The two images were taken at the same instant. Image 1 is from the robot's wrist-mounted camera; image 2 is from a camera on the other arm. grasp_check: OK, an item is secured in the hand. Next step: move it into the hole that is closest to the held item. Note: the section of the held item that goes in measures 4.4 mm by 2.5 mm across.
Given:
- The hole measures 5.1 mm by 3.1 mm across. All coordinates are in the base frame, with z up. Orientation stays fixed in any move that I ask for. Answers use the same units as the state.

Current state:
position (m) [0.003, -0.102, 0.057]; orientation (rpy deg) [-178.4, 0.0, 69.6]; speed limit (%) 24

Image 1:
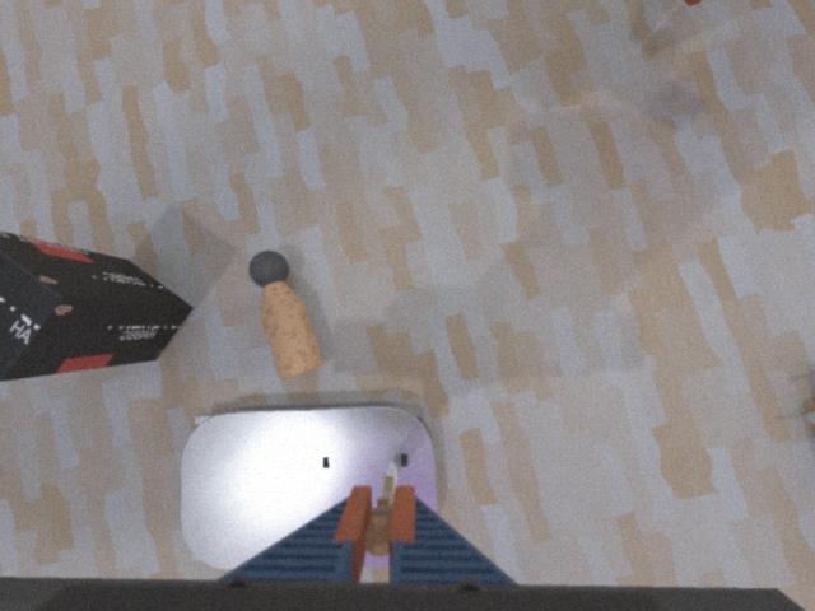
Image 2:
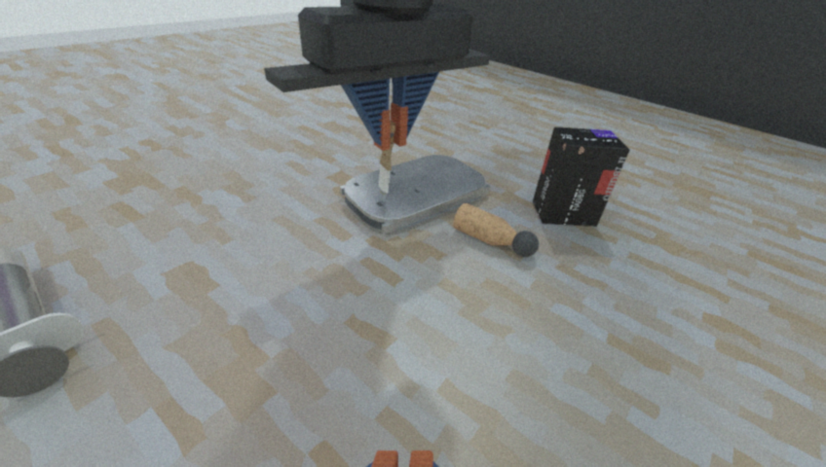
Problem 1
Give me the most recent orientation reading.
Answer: [-178.4, 0.0, 69.6]
